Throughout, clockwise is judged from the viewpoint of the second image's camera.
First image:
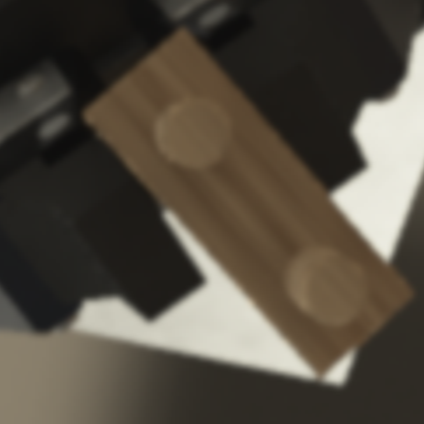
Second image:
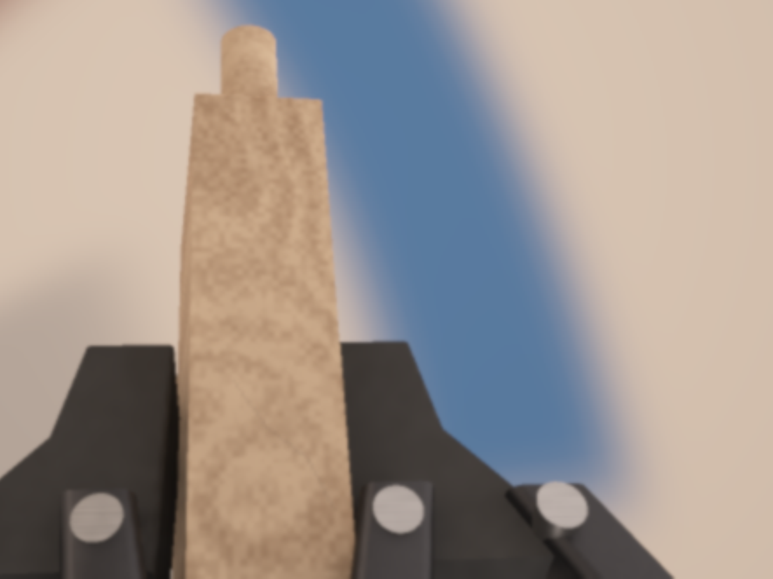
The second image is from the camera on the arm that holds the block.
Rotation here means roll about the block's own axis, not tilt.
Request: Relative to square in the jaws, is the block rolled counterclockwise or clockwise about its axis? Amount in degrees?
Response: Clockwise, 6°
